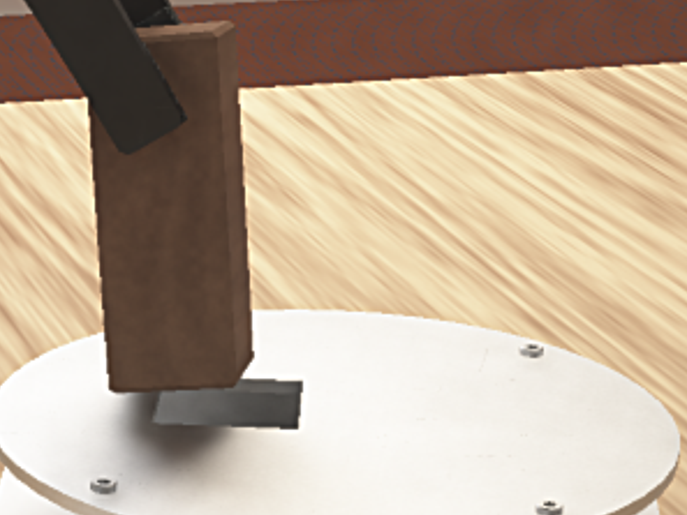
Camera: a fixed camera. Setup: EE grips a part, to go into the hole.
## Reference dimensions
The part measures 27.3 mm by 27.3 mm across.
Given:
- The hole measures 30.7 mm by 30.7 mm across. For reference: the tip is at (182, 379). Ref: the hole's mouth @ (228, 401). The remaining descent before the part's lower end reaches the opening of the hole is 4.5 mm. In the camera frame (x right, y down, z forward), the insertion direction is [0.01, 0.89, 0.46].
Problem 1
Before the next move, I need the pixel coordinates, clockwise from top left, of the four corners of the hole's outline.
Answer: (162, 374), (303, 380), (298, 429), (151, 422)
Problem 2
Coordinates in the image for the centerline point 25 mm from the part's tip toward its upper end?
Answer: (175, 262)
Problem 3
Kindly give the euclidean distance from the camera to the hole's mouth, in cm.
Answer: 62.9 cm
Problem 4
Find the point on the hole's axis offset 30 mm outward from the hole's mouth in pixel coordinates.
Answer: (235, 265)
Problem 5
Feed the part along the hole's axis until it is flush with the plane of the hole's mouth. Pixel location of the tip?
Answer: (181, 399)
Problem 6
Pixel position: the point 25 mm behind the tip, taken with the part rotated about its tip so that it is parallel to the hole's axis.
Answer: (187, 266)
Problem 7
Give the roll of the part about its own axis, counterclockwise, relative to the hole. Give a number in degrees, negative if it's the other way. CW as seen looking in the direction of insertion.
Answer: -5
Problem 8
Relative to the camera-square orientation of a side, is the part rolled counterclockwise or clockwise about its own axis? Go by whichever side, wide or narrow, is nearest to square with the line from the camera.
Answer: clockwise
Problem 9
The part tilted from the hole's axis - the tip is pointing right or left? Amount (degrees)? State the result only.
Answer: 6 degrees right
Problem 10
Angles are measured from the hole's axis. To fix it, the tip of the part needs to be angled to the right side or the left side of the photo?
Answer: It needs to be angled to the left side.
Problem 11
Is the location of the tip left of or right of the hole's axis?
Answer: left
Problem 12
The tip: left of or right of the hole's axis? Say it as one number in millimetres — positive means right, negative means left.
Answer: -10.1
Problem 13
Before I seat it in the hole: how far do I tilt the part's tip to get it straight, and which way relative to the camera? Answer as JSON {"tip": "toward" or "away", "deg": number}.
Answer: {"tip": "away", "deg": 9}
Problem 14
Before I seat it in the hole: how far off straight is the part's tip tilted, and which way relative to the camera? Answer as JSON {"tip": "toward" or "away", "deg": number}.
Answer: {"tip": "toward", "deg": 9}
